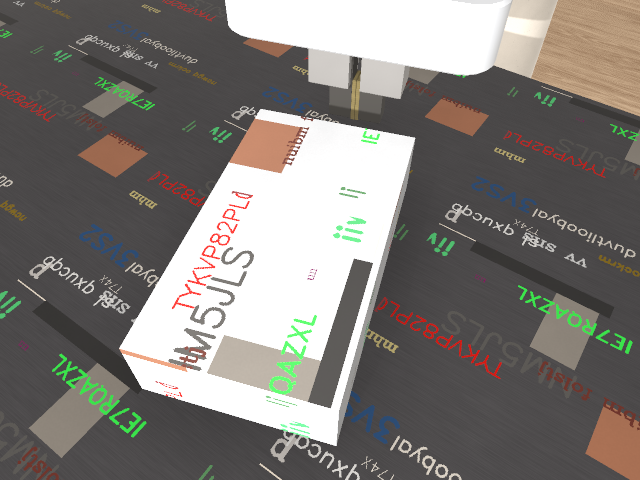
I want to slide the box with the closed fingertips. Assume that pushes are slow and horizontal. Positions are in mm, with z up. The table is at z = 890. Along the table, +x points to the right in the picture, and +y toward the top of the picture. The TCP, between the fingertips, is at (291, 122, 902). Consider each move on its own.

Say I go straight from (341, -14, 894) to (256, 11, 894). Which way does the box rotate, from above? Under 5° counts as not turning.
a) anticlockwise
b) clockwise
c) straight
c

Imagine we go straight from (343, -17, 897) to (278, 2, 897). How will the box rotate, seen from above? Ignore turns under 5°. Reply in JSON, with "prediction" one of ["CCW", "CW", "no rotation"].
{"prediction": "no rotation"}

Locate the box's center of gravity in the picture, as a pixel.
(292, 250)

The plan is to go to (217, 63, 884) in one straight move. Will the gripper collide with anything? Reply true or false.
true

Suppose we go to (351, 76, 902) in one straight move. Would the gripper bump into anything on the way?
No

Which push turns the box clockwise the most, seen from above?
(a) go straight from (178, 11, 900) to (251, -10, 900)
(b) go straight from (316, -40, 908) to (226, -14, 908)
(b)

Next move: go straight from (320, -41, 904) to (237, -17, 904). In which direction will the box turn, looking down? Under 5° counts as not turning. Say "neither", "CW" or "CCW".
CW

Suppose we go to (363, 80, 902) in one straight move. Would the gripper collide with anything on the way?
No
